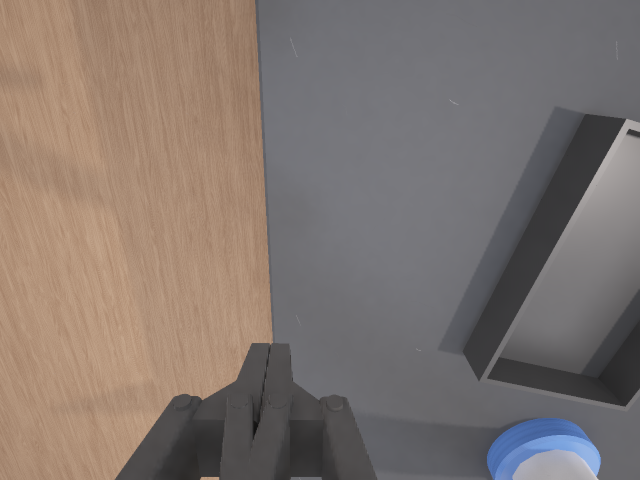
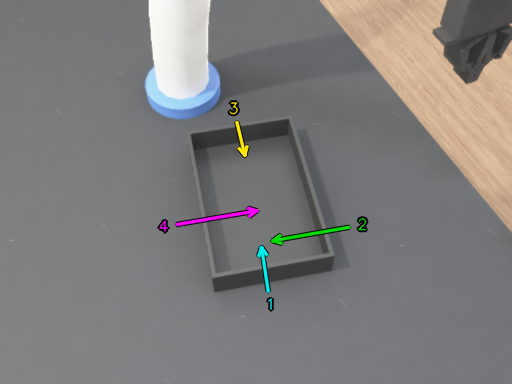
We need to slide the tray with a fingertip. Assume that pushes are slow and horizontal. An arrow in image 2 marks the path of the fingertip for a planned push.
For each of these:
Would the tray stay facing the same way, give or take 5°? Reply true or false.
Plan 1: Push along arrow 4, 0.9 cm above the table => false
